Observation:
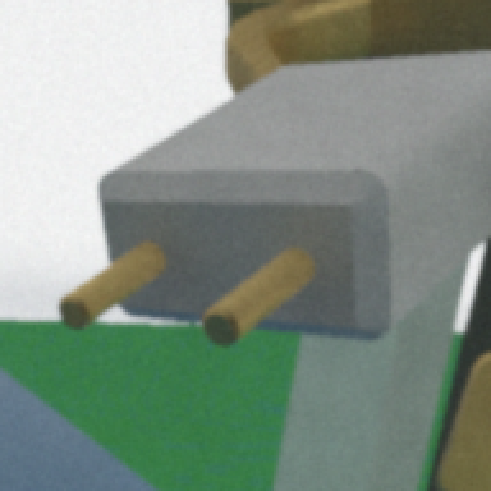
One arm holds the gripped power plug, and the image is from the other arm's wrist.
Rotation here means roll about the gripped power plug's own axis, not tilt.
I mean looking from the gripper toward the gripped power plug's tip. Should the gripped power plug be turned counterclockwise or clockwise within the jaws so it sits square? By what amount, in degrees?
counterclockwise, 5 degrees
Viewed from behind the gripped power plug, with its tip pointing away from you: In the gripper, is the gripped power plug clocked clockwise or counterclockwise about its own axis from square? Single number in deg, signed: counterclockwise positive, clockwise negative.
-5
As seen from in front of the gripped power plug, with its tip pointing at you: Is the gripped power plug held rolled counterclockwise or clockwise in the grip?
counterclockwise
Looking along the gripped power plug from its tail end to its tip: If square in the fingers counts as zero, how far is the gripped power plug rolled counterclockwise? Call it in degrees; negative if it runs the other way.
-5
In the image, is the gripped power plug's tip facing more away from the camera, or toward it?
toward
